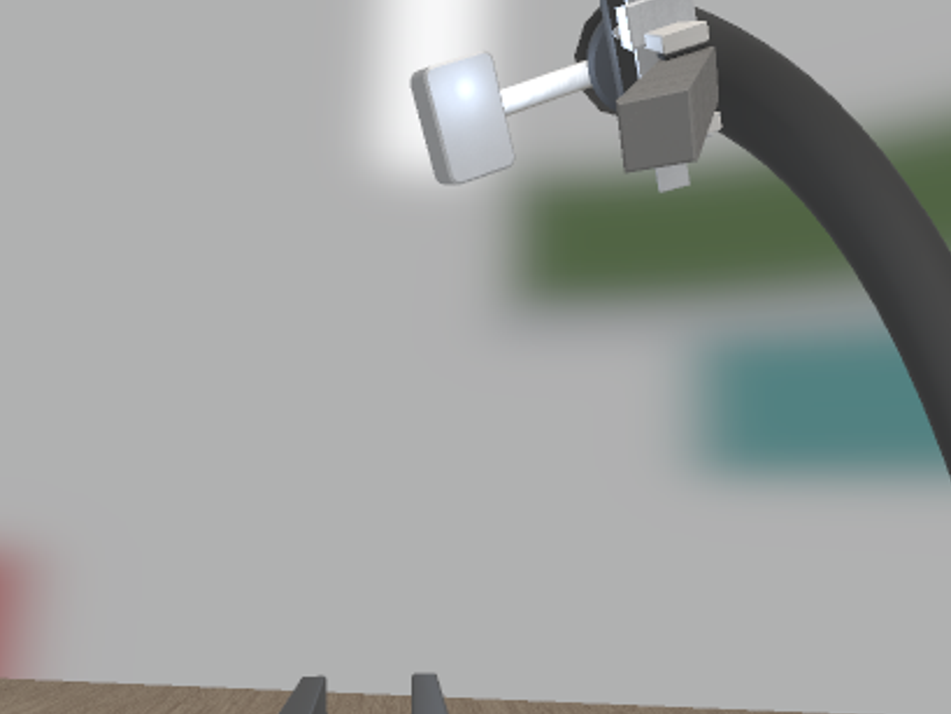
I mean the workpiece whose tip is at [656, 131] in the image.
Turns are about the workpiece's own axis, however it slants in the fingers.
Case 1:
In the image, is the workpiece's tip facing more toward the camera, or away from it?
Toward
